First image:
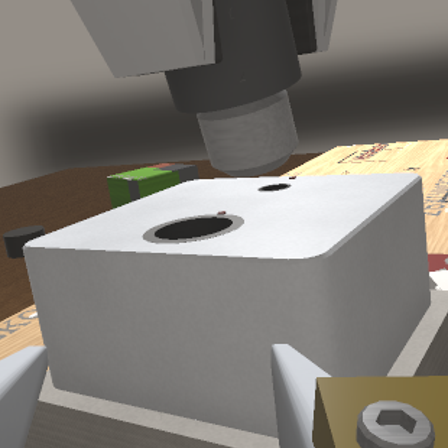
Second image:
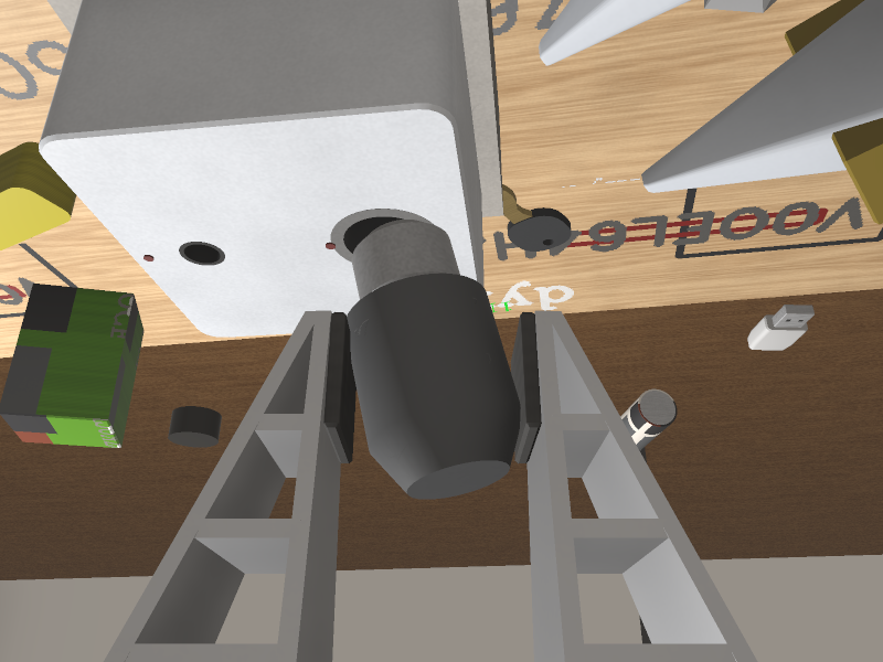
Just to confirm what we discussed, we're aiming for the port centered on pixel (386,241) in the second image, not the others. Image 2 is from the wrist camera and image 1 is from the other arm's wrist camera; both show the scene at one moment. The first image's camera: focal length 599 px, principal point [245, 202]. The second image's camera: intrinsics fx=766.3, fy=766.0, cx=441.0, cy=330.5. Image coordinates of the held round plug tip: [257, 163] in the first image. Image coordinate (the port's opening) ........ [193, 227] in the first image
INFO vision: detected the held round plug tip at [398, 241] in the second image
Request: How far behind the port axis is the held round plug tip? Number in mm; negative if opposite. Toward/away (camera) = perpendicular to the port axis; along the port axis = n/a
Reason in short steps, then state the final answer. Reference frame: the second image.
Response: The second image: tip at [398, 241], port at [386, 241]
The first image: tip at [257, 163], port at [193, 227]
Let g be the gap along the axis, d the offset away from the second image's camera, and s the offset to the right in the second image
s ≈ 2.1 mm
In the second image it looks -0.1 mm out along the axis: 0.84 g + 0.55 d = -0.1
In the first image it looks 13.2 mm across the axis (right is positive): -0.66 d - 0.75 s = 13.2
Solving: g = 14.5 mm, d = -22.4 mm
Answer: -22.4

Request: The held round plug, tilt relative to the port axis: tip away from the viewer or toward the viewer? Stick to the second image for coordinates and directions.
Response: away

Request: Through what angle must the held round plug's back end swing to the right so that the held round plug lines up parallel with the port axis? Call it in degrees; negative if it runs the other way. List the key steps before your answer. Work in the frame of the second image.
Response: Tip at [398, 241]
30 mm back along its center line: [440, 409]
If it were straight, that would be at [393, 415]
The difference has a component of 46.9 px to the right
At about 6.93 px/mm, that's 46.9 / 6.93 = 6.8 mm
Its back end leans asin(6.8 / 30) = 13° that way, so its tip points to the left
Answer: -13

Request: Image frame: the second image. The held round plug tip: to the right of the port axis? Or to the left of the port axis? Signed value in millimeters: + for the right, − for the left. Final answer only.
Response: 2.1

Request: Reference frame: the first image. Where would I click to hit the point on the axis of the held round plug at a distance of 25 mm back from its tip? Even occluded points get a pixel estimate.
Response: [221, 25]

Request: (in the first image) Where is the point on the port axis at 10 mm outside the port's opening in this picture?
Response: [186, 182]

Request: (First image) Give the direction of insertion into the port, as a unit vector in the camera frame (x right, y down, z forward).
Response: [0.13, 0.97, 0.21]

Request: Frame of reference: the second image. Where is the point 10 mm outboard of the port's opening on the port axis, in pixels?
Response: [385, 285]

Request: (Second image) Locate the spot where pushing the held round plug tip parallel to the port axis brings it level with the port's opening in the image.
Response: [400, 170]

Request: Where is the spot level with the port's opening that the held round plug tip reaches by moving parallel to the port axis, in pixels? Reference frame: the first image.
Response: [267, 239]
